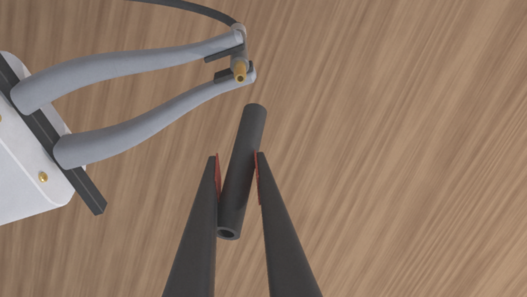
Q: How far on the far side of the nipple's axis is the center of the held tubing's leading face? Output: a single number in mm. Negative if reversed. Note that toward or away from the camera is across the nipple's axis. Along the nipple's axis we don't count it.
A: +7.1
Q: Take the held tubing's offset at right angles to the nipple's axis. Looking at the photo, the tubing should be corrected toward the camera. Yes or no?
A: Yes
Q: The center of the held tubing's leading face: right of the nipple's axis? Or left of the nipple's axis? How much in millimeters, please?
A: Right, 4.8 mm
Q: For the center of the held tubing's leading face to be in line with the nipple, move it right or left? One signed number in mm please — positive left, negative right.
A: +4.8
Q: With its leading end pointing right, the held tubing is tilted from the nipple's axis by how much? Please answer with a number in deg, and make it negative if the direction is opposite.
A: +14.6
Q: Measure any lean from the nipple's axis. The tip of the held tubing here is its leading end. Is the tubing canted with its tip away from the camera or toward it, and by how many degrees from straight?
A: Tip toward the camera, 21.6°
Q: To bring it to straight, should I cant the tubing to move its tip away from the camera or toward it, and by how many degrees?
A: Tip away from the camera, 21.6°
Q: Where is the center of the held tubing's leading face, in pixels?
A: (255, 110)
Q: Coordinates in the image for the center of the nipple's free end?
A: (240, 78)
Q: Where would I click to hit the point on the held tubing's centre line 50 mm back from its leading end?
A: (225, 231)
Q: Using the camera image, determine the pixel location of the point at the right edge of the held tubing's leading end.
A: (267, 112)
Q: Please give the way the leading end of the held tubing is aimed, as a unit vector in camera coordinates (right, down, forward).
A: [0.17, -0.79, 0.59]
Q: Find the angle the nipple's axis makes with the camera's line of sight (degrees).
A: 22.8 deg
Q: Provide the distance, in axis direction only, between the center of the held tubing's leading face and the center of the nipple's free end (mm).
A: 15.0 mm
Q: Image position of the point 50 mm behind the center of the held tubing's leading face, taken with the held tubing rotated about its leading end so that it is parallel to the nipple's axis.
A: (264, 192)
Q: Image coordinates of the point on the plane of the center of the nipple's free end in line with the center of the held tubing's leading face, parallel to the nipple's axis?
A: (253, 94)
